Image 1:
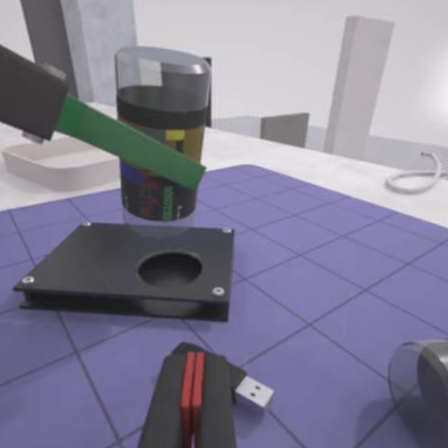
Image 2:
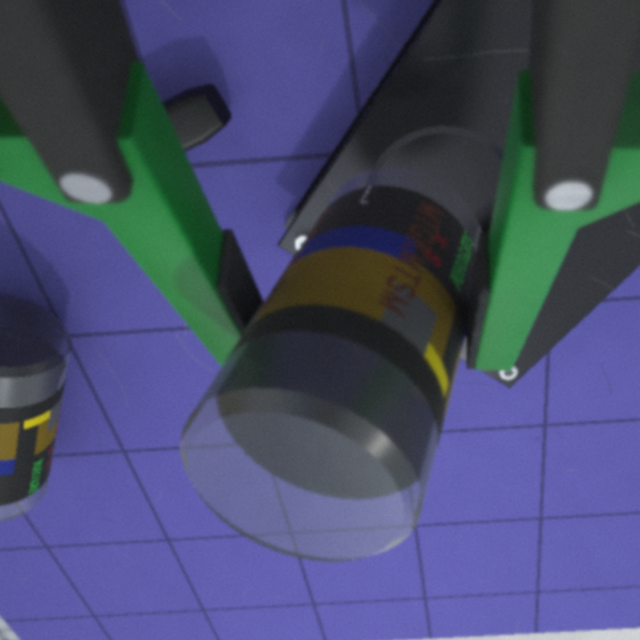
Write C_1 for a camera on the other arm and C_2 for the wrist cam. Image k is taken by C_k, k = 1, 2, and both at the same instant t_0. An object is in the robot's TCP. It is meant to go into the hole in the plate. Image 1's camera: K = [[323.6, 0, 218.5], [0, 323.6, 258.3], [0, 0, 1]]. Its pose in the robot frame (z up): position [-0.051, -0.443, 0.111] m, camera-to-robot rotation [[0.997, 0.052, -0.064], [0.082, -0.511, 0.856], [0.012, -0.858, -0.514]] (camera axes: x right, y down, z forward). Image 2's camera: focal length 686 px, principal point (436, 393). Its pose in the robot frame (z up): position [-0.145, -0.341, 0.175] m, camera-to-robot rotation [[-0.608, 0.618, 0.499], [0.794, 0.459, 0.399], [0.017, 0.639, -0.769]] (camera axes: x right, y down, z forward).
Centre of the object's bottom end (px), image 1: (159, 219)
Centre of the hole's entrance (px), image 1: (170, 266)
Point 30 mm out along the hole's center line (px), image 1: (166, 216)
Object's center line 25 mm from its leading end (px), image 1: (160, 170)
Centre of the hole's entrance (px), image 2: (443, 207)
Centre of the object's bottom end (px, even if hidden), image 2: (404, 242)
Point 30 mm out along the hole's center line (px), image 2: (447, 267)
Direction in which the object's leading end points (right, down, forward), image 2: [0.18, -0.65, 0.74]
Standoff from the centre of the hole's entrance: 33.3 mm
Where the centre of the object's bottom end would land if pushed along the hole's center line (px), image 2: (407, 177)
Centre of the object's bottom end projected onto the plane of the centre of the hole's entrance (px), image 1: (164, 277)

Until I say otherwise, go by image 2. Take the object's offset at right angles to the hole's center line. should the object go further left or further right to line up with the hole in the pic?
further right

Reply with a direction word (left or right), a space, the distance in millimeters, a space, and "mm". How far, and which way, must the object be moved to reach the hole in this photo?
right 8.9 mm

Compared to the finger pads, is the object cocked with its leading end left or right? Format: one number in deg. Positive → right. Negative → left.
11.2

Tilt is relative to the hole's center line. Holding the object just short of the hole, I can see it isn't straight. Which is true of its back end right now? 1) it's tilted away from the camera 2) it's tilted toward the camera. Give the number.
1

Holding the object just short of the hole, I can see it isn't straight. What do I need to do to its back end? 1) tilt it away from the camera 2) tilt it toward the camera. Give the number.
2

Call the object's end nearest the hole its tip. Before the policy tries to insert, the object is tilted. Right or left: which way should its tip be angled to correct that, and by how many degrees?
Left, 11.2 degrees

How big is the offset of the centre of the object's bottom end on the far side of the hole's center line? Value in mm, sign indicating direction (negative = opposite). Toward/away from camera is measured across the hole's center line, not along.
-7.8

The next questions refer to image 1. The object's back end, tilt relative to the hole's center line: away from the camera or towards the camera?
Towards

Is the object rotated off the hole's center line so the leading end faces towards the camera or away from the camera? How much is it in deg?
9.7° away
